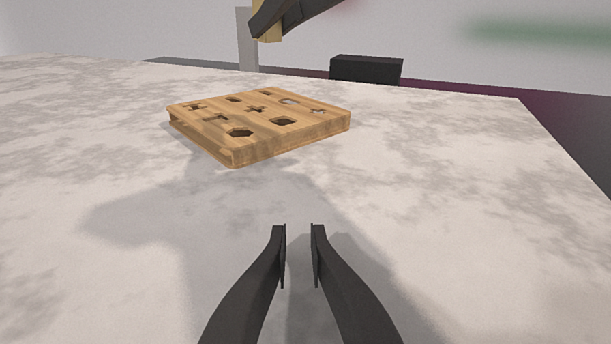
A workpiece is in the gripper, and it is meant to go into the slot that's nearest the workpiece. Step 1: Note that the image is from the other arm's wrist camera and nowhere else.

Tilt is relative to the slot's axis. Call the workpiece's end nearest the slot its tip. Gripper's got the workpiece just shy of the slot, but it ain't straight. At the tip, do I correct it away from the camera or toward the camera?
Toward
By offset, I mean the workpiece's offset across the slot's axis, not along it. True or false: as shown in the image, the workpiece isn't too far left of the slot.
False
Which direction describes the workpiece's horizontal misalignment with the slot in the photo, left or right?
Left
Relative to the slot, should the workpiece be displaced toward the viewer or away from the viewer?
Toward the viewer
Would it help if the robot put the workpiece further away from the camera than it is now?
No
